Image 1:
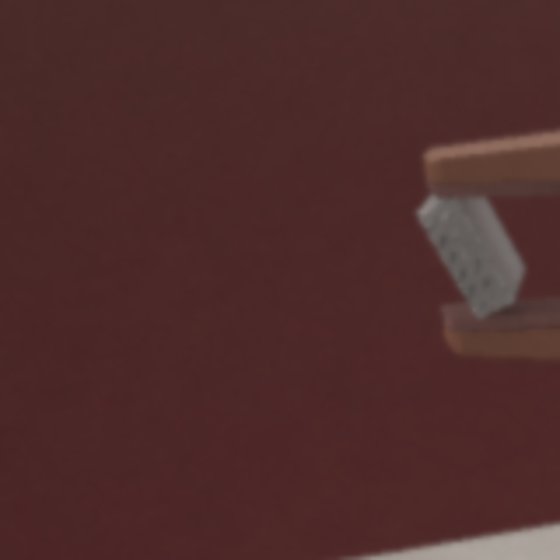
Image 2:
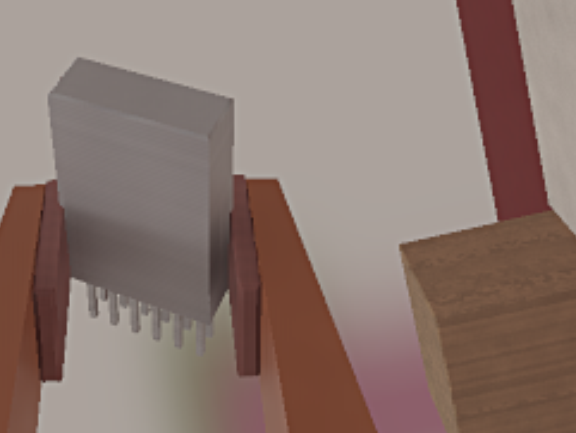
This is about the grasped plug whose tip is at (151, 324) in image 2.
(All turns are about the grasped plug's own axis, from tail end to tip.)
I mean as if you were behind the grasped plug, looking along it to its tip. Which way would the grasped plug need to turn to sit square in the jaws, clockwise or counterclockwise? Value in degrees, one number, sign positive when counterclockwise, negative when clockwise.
+25

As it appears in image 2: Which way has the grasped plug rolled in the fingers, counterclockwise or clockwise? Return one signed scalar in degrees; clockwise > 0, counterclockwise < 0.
+25

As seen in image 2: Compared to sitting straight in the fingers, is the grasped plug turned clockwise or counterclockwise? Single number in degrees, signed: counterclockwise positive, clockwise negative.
-25
